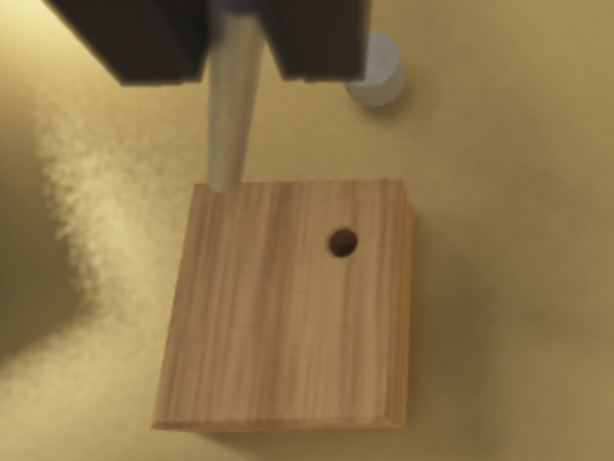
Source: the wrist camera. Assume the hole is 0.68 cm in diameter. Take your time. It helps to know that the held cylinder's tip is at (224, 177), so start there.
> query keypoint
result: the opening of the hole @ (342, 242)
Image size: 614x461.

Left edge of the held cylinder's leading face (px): (207, 175)
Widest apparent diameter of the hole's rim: 31 px
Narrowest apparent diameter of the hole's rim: 27 px
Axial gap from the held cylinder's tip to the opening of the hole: 41 mm
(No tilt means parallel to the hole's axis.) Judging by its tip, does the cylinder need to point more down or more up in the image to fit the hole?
down
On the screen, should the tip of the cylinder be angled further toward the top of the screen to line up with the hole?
No
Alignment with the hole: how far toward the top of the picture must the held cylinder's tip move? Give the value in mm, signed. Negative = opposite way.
-1
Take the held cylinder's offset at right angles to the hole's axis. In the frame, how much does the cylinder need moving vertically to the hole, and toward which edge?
1 mm, toward the bottom edge
